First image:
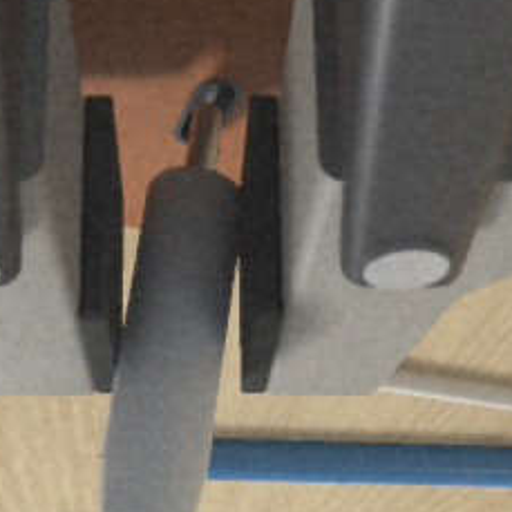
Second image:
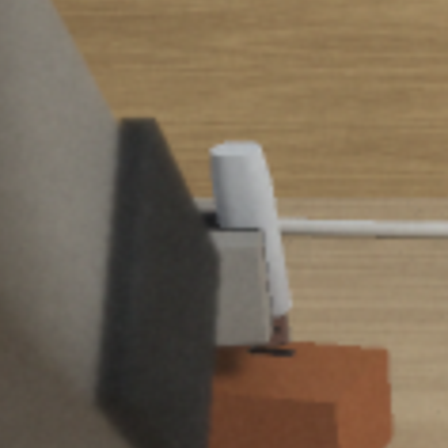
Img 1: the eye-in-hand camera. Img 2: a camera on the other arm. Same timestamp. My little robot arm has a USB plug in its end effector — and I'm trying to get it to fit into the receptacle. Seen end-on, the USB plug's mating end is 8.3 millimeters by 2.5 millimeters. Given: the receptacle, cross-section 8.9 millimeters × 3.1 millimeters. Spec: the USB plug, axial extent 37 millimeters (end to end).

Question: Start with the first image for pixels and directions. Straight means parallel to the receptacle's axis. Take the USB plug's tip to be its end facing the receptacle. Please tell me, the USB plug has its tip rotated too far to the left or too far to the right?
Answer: Too far to the right.

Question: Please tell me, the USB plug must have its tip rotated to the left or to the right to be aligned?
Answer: To the left.

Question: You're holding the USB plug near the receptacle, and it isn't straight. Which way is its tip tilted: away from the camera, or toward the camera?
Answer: away

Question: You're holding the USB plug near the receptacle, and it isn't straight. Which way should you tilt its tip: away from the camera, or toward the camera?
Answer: toward

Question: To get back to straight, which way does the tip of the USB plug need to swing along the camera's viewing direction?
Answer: Toward the camera

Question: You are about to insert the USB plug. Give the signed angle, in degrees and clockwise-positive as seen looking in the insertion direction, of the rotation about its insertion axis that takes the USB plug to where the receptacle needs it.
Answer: +17.0°
